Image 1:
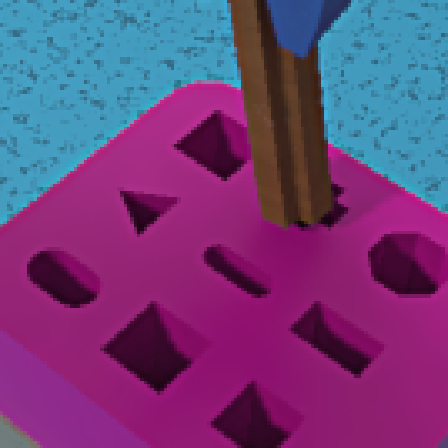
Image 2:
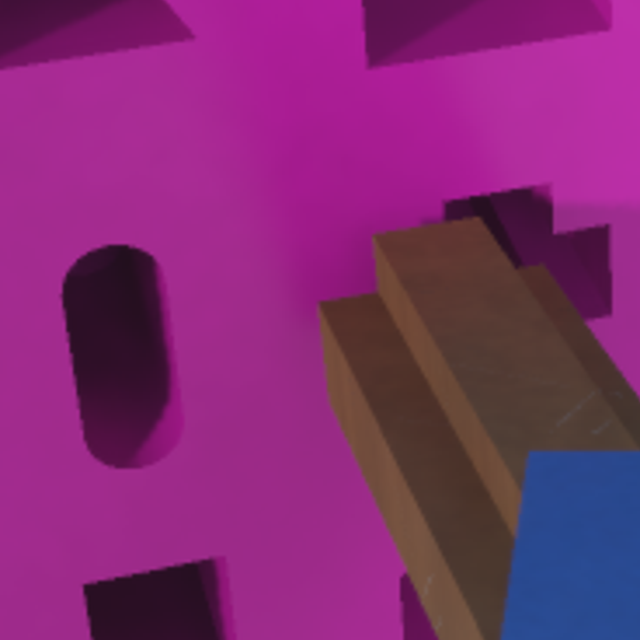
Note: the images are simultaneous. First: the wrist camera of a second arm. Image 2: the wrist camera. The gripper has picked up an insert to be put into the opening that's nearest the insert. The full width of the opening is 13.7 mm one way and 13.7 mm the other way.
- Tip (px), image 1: [295, 202]
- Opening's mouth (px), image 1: [311, 201]
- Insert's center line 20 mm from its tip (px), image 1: [285, 123]
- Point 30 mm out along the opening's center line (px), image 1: [324, 91]
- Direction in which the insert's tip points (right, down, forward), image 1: [0.13, 0.71, 0.69]
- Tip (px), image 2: [436, 332]
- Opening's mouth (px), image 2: [501, 290]
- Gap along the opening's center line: 3.7 mm
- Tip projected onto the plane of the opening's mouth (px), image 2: [420, 299]
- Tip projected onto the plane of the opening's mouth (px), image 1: [294, 215]
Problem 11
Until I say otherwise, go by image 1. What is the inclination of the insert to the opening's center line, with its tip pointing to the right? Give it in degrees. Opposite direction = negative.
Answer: 9
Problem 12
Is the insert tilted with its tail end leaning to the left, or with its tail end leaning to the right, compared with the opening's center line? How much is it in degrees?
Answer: 9° left
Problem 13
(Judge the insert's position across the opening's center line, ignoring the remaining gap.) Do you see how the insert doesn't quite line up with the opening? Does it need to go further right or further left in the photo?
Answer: It needs to go further right.
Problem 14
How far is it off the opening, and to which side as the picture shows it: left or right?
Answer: 3.1 mm to the left
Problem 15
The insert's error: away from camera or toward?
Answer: Toward the camera.
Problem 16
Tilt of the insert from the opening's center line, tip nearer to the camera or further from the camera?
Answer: Nearer
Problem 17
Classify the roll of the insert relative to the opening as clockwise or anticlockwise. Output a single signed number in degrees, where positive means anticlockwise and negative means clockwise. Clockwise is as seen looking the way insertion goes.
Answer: 0
